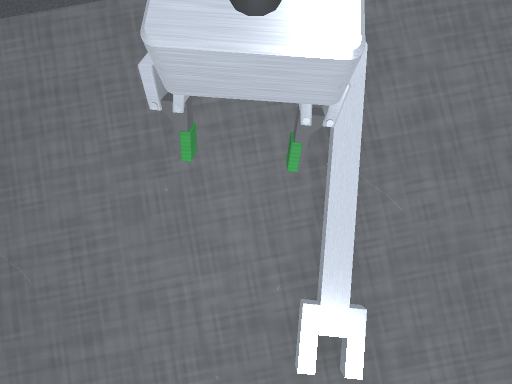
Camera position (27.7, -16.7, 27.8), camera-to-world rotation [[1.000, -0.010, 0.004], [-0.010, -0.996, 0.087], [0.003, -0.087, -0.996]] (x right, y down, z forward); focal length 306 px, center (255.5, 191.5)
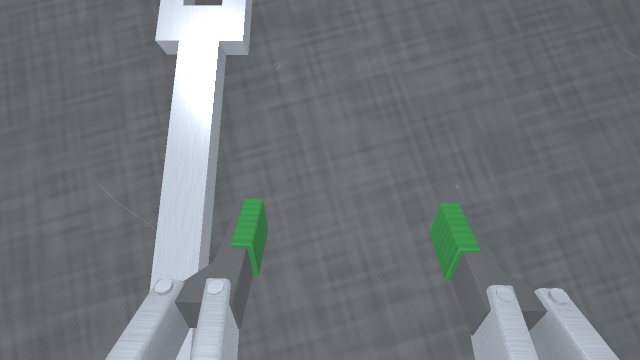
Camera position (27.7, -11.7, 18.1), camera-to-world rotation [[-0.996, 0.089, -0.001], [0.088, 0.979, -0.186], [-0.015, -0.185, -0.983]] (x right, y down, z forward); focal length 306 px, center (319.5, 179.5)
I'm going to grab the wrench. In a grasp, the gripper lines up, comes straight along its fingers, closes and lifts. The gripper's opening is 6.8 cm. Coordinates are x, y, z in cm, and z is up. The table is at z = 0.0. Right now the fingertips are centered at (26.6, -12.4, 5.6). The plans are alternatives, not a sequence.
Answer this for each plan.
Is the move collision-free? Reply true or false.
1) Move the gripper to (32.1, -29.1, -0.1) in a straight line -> false
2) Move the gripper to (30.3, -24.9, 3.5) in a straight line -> true
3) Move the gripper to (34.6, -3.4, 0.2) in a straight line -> false
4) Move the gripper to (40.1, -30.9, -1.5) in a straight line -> false
